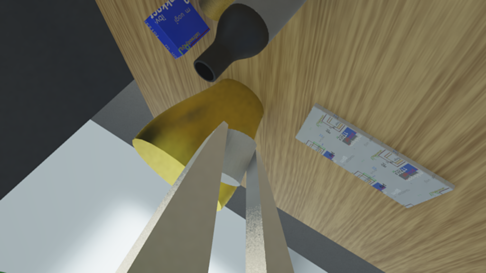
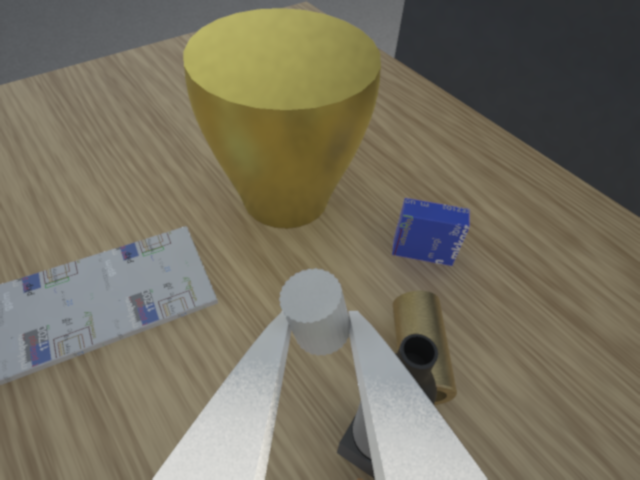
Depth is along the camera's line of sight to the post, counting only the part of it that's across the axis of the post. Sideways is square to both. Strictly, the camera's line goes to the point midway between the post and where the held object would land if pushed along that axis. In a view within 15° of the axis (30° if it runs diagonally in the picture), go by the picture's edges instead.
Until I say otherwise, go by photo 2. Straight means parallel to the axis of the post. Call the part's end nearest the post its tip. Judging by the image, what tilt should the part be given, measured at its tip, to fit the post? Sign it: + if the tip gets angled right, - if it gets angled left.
-12°
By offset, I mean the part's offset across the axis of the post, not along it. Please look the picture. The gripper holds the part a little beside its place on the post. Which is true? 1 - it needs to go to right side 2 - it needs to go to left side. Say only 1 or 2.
1
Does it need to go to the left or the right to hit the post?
right
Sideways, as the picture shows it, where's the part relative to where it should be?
Too far left
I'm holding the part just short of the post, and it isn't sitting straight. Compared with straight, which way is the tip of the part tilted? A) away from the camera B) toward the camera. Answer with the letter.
A
